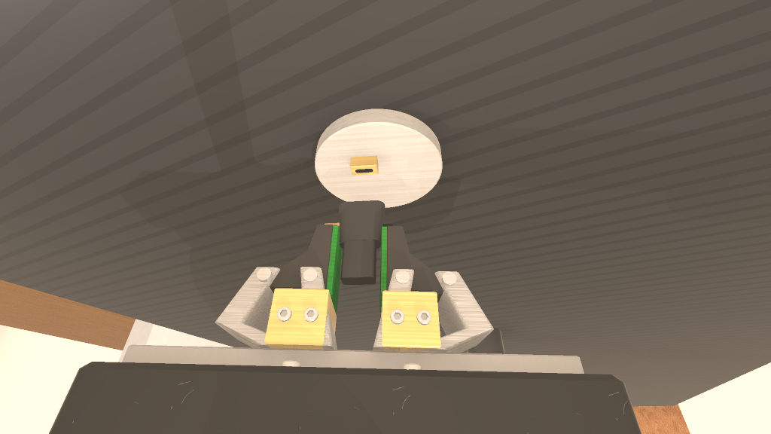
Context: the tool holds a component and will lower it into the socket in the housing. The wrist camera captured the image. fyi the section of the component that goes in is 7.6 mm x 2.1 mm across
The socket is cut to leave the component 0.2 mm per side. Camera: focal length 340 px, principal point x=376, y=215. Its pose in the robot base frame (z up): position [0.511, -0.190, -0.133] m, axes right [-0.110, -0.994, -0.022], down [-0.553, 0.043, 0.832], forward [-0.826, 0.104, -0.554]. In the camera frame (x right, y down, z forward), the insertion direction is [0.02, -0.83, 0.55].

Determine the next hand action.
It's lined up and straight, so slide it straight in.
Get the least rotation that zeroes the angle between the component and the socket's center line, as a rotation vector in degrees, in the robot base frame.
[0, 0, 0]
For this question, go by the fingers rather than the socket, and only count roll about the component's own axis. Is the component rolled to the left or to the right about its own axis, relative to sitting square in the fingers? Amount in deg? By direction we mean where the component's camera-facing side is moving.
Left, 7°
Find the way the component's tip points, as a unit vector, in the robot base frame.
[0.00, 0.00, -1.00]
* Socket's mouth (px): x=364, y=170
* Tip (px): x=362, y=196
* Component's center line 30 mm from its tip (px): x=359, y=261
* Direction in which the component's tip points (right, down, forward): [0.02, -0.83, 0.55]
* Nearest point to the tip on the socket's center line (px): x=362, y=196
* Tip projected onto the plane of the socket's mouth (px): x=364, y=170
